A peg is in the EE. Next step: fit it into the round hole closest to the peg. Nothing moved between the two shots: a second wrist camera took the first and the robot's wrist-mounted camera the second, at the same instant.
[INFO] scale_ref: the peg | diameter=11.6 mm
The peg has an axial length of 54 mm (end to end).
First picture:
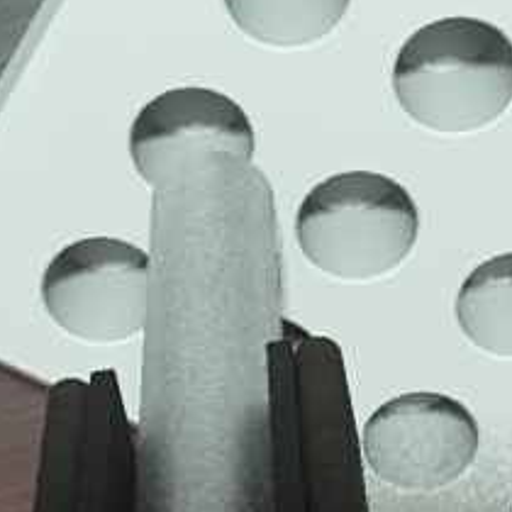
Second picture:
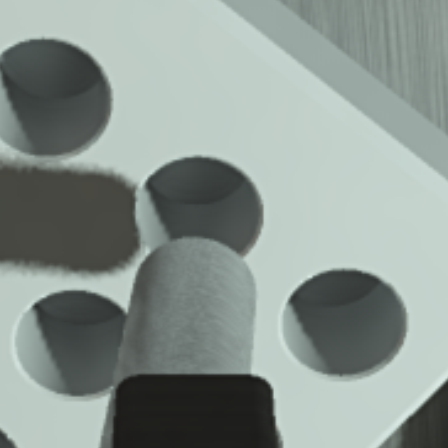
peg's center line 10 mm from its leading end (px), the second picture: (187, 341)
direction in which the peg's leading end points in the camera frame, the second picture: [0.07, -0.35, 0.93]
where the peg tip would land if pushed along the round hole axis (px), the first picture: (212, 144)
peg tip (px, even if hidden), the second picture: (195, 289)
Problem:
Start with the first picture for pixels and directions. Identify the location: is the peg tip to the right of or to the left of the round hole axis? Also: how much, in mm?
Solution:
2.1 mm right
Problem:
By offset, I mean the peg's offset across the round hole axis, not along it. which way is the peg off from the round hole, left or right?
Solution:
right
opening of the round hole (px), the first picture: (191, 146)
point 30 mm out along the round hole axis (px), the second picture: (197, 374)
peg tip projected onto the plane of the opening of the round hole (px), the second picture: (195, 234)
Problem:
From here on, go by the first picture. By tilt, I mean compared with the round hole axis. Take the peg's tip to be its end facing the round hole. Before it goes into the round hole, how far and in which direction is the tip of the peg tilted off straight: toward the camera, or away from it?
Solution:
4° toward the camera
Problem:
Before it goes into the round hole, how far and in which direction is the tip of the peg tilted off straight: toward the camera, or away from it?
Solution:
4° toward the camera
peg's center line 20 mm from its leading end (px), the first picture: (212, 325)
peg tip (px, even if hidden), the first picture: (212, 199)
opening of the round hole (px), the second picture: (197, 215)
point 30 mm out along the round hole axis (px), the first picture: (189, 305)
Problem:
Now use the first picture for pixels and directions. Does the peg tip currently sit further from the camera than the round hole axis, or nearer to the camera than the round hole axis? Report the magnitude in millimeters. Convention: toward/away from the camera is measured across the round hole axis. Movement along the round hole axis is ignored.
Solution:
0.2 mm nearer
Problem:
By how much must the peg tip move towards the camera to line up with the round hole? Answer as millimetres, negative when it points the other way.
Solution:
-0.2
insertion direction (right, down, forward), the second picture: [0.00, -0.37, 0.93]
